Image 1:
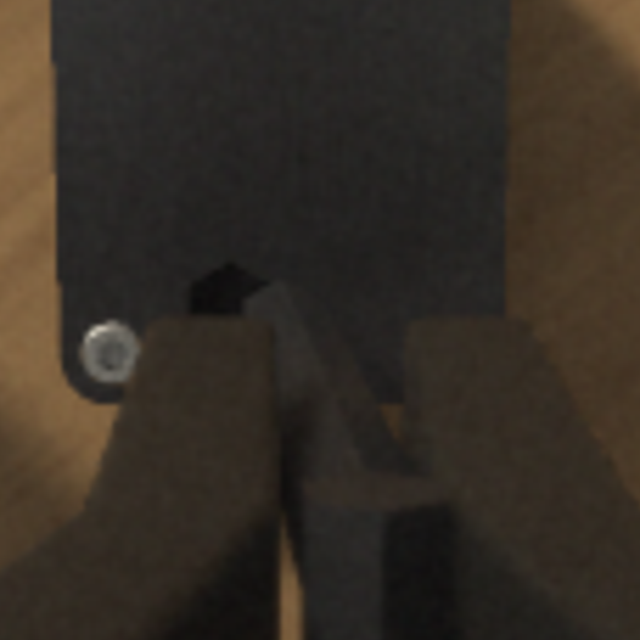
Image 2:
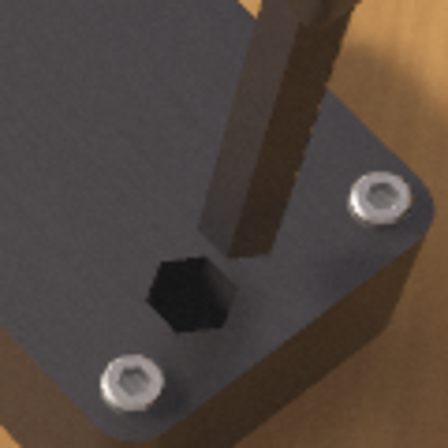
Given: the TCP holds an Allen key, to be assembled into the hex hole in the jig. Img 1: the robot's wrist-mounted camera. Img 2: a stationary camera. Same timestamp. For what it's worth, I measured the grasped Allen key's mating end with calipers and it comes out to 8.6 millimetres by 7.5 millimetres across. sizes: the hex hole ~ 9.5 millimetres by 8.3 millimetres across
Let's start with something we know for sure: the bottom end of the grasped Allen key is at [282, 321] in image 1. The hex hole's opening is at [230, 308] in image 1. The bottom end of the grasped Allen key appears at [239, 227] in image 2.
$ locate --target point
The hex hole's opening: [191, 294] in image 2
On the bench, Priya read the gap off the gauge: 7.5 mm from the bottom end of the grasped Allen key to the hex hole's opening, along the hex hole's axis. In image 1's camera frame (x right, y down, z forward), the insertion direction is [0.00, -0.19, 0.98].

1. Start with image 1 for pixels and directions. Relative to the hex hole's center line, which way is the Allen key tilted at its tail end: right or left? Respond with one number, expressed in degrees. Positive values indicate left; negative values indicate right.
-3
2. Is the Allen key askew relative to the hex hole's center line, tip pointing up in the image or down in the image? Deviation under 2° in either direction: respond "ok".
ok
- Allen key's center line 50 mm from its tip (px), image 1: [325, 438]
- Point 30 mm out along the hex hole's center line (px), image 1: [225, 370]
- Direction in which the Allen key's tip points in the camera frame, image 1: [-0.05, -0.17, 0.98]
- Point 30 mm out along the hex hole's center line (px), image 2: [234, 129]
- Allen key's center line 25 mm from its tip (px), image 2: [287, 72]
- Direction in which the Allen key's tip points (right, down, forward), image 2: [-0.04, 0.40, 0.92]
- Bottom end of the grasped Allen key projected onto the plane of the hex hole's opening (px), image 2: [228, 266]
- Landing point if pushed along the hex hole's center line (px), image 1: [281, 307]
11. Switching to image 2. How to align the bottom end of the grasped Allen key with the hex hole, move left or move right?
Left
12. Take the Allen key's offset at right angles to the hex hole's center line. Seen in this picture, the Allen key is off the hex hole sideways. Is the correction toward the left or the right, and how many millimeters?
Toward the left, 3 mm
